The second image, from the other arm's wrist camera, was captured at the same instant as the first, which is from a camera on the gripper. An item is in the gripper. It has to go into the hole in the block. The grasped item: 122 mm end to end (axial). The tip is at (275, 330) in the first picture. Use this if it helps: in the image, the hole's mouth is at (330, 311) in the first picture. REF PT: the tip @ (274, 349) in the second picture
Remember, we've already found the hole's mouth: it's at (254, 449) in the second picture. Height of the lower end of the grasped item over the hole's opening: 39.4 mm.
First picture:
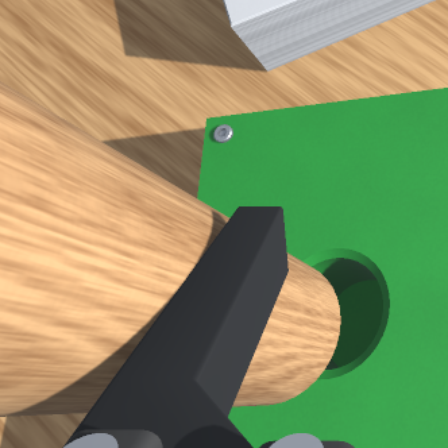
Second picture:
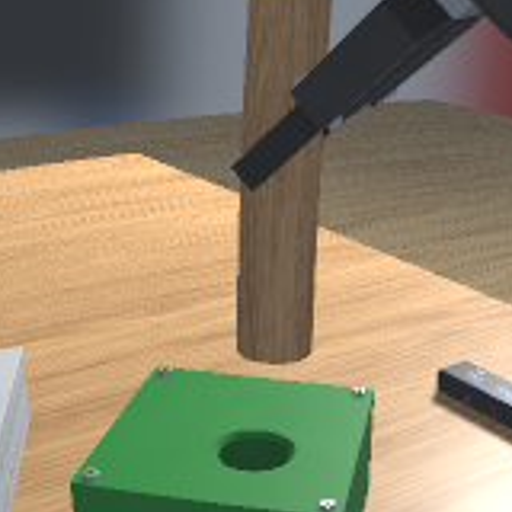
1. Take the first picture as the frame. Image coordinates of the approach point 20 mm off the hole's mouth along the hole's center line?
(308, 301)

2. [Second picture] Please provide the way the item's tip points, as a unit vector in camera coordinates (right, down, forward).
[-0.09, 0.93, 0.35]

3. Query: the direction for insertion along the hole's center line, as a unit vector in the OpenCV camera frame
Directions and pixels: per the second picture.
[-0.09, 0.93, 0.36]

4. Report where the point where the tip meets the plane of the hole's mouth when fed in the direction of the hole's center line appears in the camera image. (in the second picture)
(273, 453)

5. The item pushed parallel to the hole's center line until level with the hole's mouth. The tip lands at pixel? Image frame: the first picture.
(326, 342)

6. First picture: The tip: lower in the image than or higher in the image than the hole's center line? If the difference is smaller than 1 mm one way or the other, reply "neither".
lower

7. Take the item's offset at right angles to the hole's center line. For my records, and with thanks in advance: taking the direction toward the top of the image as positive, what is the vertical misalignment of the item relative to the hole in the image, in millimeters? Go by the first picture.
-6.7 mm

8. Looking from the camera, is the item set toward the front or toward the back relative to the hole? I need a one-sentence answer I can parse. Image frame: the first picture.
It is set toward the front.

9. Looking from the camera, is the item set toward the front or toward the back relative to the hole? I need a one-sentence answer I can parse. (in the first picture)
It is set toward the front.
